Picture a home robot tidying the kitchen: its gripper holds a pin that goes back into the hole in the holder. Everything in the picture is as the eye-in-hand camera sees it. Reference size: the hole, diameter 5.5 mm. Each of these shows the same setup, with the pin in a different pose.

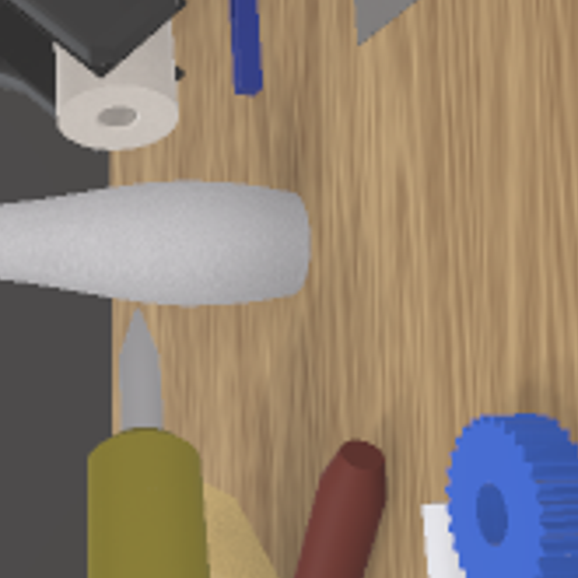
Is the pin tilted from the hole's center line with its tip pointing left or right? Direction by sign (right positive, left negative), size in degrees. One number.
1
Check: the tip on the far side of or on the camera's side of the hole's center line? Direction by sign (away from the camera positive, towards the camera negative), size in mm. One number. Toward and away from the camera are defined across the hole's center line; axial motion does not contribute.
0.1
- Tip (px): [137, 310]
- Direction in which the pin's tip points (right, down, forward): [-0.03, -0.70, 0.71]

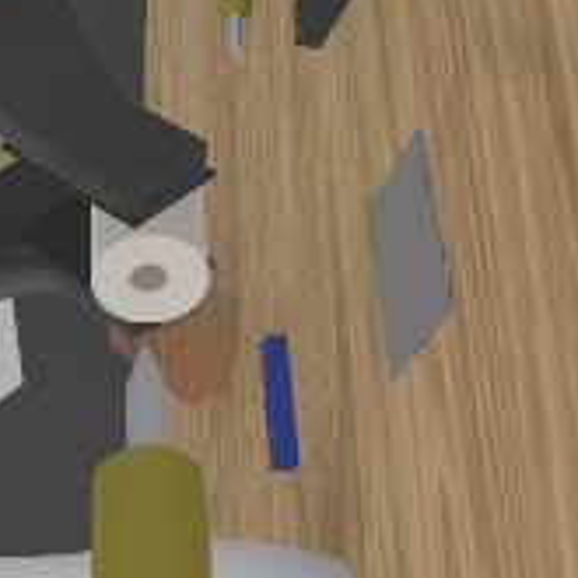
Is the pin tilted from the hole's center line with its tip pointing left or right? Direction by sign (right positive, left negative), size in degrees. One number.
1
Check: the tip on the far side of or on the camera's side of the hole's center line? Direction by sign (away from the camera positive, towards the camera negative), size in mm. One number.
-2.5
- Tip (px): [145, 346]
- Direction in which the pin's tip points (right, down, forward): [-0.01, -0.60, 0.80]

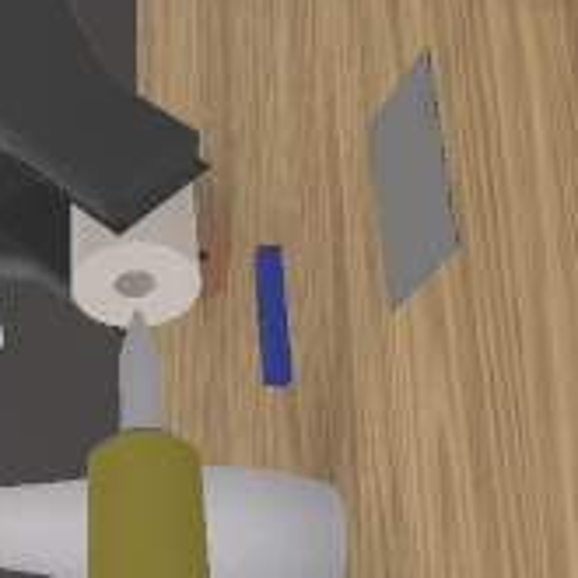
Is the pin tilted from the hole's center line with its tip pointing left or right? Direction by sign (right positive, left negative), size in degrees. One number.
0
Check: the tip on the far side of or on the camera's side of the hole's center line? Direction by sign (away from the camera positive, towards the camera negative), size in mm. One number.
0.0
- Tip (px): [137, 310]
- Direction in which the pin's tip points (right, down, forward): [-0.03, -0.70, 0.71]

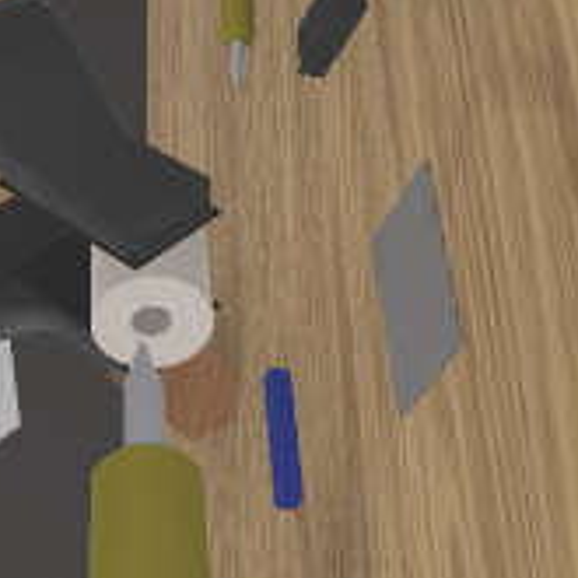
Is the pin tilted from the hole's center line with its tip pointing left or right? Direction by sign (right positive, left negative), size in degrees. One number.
0
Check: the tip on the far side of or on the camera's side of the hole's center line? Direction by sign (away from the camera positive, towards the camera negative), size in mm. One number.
-2.4
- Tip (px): [141, 344]
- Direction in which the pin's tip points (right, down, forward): [-0.02, -0.60, 0.80]

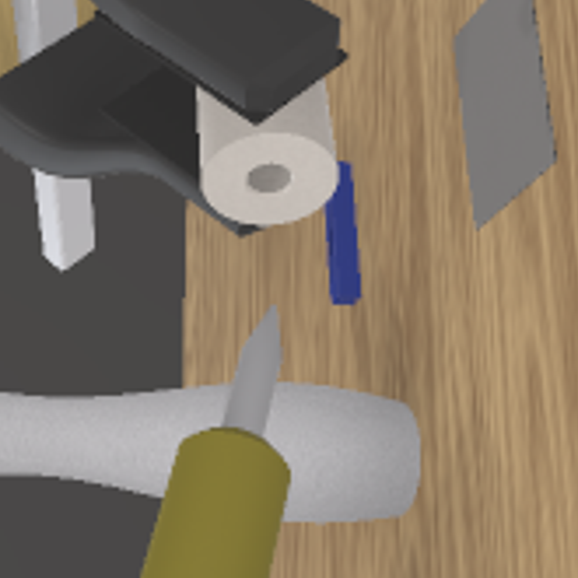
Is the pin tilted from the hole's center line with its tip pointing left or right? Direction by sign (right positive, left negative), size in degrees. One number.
16
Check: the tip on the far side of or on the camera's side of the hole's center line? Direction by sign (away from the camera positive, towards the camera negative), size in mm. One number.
11.9
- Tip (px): [274, 306]
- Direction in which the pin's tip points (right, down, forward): [0.27, -0.72, 0.64]

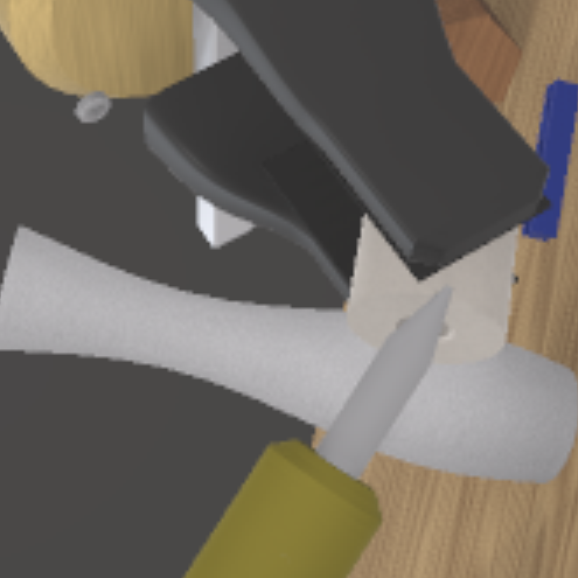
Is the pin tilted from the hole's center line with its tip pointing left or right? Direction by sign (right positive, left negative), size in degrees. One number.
24
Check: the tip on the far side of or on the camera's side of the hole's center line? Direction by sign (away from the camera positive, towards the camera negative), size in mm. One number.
-11.6
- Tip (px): [449, 287]
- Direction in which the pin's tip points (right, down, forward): [0.55, -0.83, 0.05]

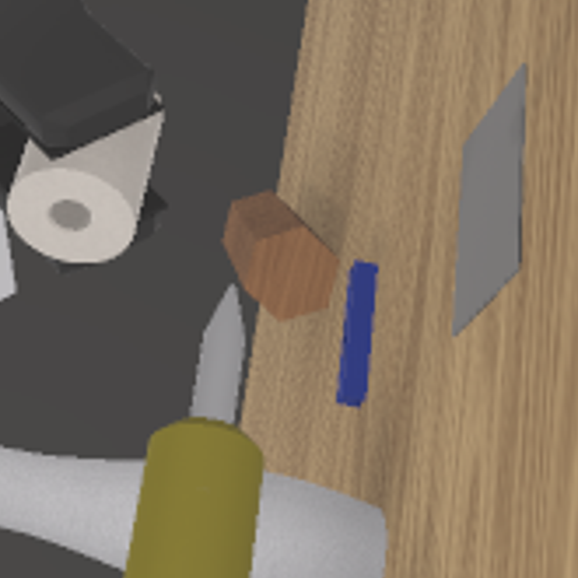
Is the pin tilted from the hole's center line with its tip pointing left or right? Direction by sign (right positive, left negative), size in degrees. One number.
-1
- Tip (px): [232, 286]
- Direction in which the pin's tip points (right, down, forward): [0.18, -0.77, 0.61]

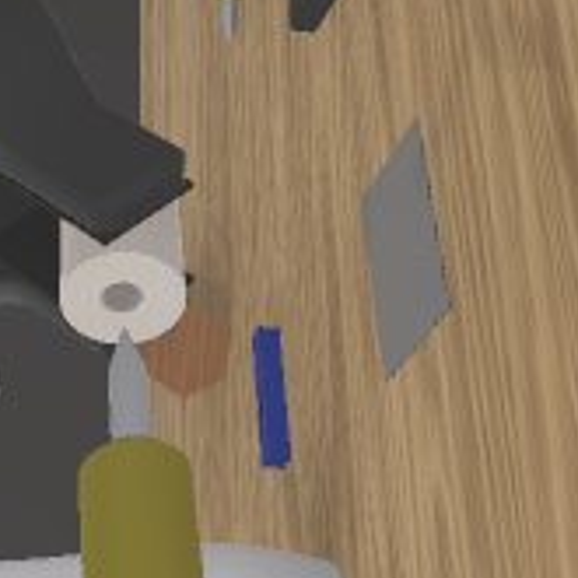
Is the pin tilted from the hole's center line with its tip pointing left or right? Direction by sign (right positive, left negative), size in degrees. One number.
-2
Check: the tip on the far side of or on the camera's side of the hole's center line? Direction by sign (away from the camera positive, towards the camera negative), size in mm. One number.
0.0
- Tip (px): [124, 329]
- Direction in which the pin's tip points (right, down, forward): [-0.06, -0.65, 0.76]
